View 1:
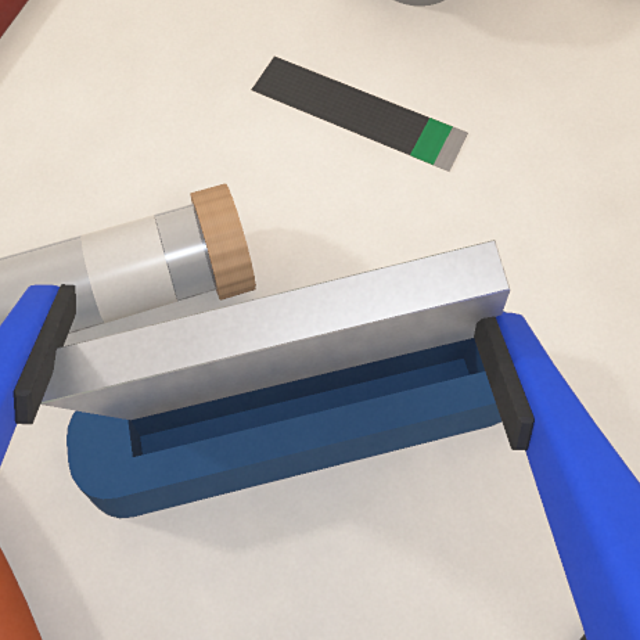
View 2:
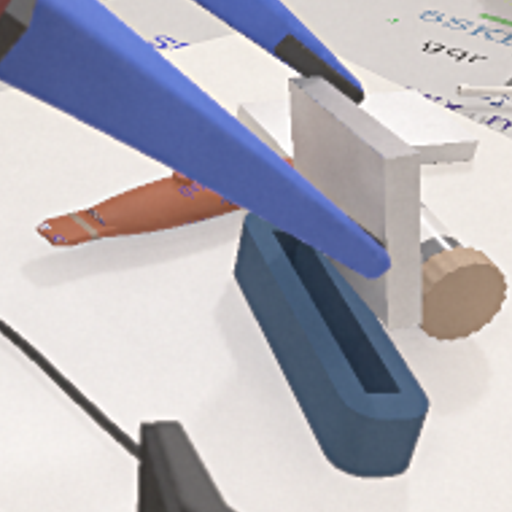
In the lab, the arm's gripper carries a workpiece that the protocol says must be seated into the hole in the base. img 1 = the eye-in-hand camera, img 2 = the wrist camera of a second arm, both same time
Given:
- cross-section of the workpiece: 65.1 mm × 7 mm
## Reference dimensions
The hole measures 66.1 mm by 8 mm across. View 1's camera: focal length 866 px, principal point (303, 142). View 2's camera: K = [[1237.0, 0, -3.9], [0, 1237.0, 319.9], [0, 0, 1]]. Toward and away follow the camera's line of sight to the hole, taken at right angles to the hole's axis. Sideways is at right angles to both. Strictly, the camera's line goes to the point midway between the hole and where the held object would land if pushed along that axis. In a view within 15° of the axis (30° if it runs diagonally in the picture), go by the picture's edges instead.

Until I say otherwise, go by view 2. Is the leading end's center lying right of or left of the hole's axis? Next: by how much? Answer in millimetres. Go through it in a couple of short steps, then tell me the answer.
Leading end at (352, 268), hole at (331, 304)
Gap along the axis ≈ 9.9 mm
Pushed straight in, it lands at (342, 303)
Its miss has a component of 11.2 px right
Scale that way ≈ 4.44 px/mm
Offset = 11.2 / 4.44 = 2.5 mm
Answer: Right, 2.5 mm
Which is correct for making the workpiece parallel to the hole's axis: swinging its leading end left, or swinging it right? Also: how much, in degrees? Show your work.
Leading end at (352, 268)
30 mm back along its center line: (347, 142)
If it were straight, that would be at (383, 150)
The difference has a component of 36.7 px left
At about 4.77 px/mm, that's 36.7 / 4.77 = 7.7 mm
Its upper end leans asin(7.7 / 30) = 15° that way, so its leading end points right
Answer: Left, 15°
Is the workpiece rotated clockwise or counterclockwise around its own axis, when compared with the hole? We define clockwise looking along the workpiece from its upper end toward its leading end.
Clockwise
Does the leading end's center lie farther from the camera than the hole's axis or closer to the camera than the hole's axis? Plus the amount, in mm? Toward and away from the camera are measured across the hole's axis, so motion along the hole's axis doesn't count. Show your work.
View 2: leading end at (352, 268), hole at (331, 304)
View 1: leading end at (306, 356), hole at (311, 391)
Let g be the gap along the axis, d the offset away from view 2's camera, and s the offset to the right in view 2
s ≈ 2.5 mm
In view 2 it looks 9.2 mm out along the axis: 0.85 g + 0.53 d = 9.2
In view 1 it looks -0.8 mm across the axis (right is positive): -0.97 d + 0.22 s = -0.8
Solving: g = 10.0 mm, d = 1.4 mm
Answer: Farther, 1.4 mm
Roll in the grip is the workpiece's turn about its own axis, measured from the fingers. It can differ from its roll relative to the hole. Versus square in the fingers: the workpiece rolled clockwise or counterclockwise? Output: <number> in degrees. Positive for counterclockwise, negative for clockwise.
15
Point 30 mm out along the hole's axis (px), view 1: (311, 327)
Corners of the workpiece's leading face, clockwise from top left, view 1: (125, 380), (483, 292), (495, 332), (131, 420)
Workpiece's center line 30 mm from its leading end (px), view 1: (275, 330)
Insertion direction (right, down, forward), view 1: [0.00, 0.56, 0.83]
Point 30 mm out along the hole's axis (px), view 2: (360, 191)
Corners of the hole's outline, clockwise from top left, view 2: (271, 230), (301, 230), (402, 392), (366, 393)
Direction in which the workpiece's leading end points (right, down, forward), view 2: [0.15, 0.89, 0.42]
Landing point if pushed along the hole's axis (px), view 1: (306, 376)
